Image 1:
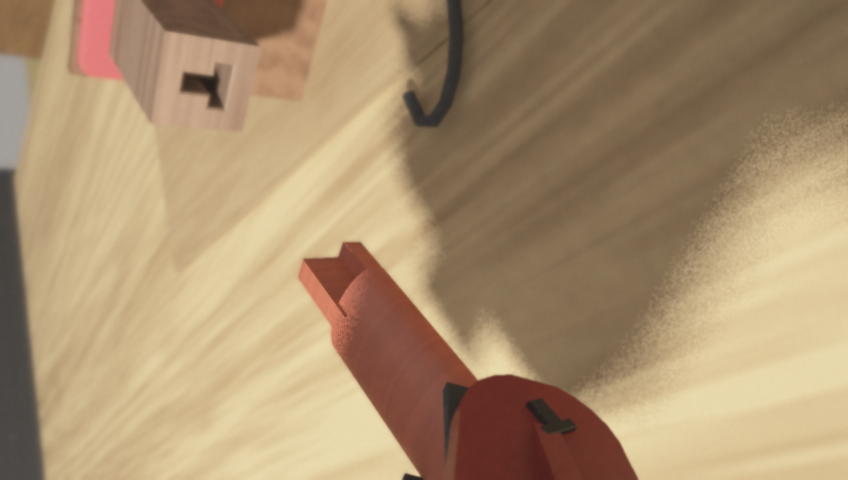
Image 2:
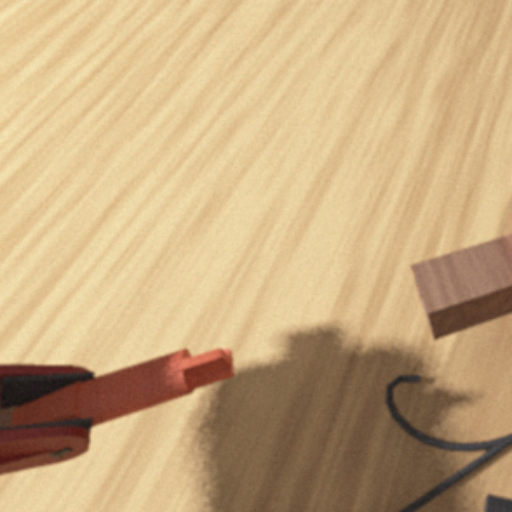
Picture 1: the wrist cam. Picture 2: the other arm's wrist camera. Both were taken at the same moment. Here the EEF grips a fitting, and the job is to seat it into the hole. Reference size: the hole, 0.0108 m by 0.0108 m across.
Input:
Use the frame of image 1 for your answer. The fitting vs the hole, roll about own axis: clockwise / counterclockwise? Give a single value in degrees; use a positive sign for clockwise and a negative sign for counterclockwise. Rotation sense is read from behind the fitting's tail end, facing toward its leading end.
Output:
0
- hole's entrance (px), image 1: (206, 85)
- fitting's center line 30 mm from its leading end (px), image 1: (421, 393)
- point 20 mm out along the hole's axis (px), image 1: (237, 124)
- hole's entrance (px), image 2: (422, 303)
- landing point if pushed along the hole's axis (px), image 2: (419, 295)
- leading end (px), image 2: (227, 357)
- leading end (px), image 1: (325, 265)
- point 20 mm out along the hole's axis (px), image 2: (368, 321)
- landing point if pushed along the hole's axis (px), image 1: (199, 97)

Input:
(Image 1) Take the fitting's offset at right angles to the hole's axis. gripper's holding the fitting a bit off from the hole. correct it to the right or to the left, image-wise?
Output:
to the right

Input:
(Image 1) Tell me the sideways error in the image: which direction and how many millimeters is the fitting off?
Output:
Left, 2.2 mm
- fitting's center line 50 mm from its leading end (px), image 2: (56, 413)
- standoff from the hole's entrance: 66.3 mm
